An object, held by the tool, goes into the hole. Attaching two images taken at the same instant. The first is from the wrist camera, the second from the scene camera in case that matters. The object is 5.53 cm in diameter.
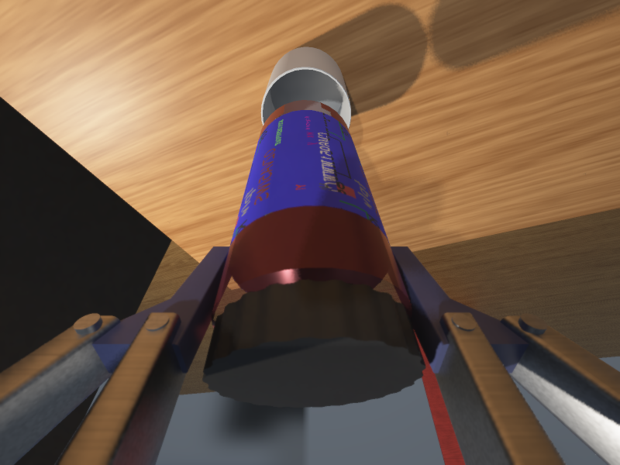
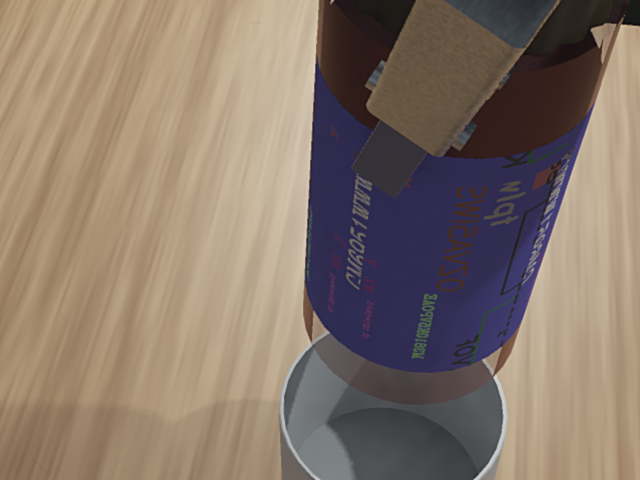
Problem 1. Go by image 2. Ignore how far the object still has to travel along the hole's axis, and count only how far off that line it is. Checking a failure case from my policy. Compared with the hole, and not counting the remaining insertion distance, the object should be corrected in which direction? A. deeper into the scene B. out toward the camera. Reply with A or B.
A

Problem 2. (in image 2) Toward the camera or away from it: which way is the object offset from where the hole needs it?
Toward

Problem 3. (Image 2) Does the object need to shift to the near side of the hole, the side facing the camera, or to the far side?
far

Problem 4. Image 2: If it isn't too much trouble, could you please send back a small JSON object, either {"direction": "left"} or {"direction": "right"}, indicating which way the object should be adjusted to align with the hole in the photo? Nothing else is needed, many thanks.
{"direction": "left"}

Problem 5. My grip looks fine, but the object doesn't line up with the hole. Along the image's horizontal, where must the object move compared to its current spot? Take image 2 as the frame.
To the left of it.

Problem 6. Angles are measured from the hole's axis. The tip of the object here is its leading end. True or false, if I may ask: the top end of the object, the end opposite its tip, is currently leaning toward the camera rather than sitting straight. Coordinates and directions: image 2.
True

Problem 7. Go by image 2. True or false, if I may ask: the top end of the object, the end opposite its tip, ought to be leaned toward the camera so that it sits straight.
False

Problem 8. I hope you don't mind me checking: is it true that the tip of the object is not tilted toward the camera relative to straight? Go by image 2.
Yes

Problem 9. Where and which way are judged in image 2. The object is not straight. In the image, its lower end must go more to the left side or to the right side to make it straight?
right

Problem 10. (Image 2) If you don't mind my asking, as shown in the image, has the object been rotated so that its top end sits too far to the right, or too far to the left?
Its top end sits 2° too far to the right.

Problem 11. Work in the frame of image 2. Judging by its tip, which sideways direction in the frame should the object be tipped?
Right
